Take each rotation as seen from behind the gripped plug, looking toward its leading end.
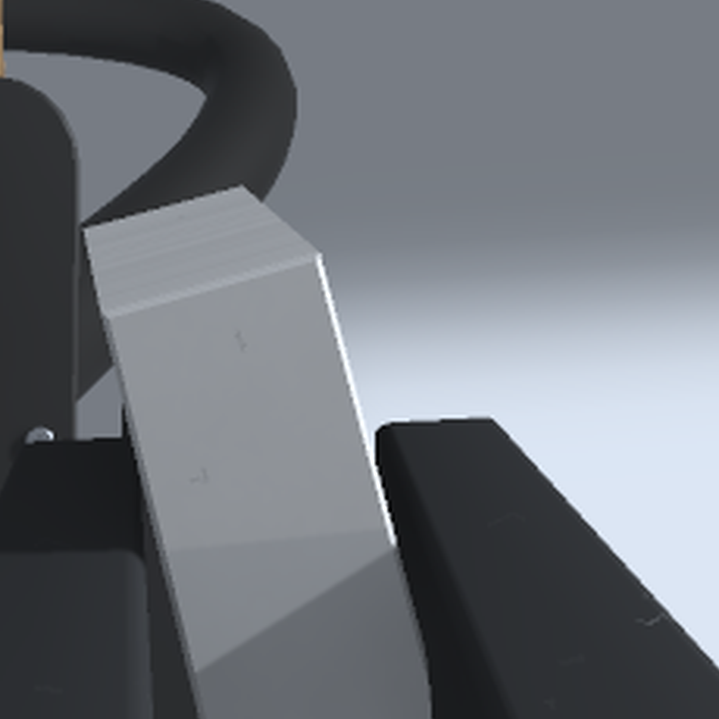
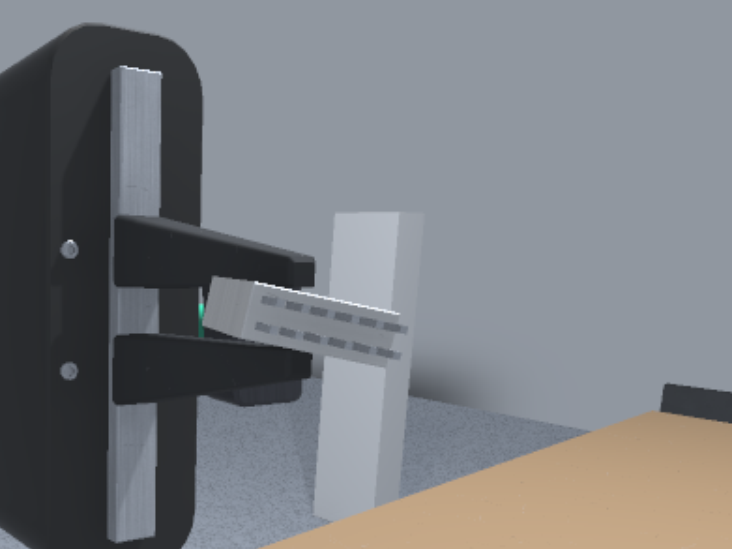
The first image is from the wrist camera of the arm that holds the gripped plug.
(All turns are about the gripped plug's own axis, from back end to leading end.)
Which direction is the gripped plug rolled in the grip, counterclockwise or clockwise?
Counterclockwise

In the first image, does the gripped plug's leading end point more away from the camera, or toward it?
Away
